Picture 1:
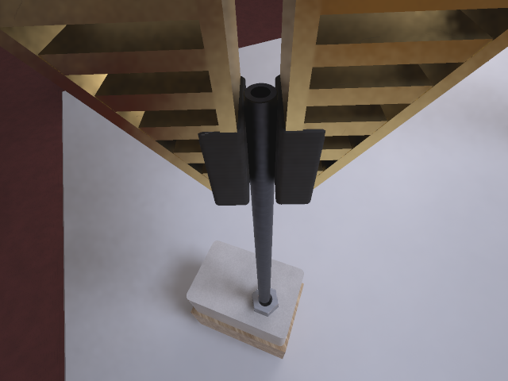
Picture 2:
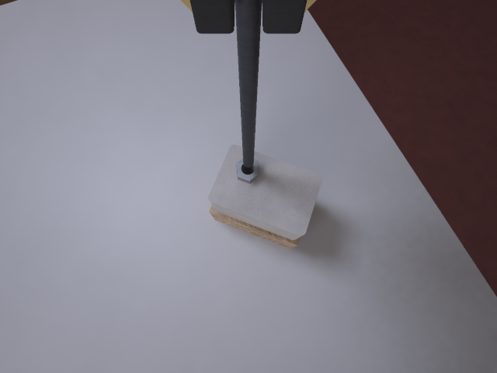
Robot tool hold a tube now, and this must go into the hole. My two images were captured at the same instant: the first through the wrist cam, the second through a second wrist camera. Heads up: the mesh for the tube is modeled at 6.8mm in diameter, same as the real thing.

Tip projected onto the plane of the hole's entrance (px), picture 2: (248,166)
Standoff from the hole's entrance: 7.5 mm
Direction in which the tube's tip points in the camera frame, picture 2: [0.00, 0.29, 0.96]
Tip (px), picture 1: (264,297)

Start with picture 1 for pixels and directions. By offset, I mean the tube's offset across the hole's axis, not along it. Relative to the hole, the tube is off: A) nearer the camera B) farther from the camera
A

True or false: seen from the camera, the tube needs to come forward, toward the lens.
False
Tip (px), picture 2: (248,162)
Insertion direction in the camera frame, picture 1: [0.04, 0.60, 0.80]
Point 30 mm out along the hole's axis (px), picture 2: (247,149)
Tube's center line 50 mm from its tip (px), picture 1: (263,265)
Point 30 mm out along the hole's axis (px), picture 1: (264,282)
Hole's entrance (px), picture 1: (265,298)
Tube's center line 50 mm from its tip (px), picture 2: (248,123)
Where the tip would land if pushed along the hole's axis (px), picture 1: (264,300)
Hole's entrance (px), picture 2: (247,168)

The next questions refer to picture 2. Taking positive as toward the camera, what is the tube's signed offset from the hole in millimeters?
-1.1 mm

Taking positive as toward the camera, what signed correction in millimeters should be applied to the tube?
+1.1 mm
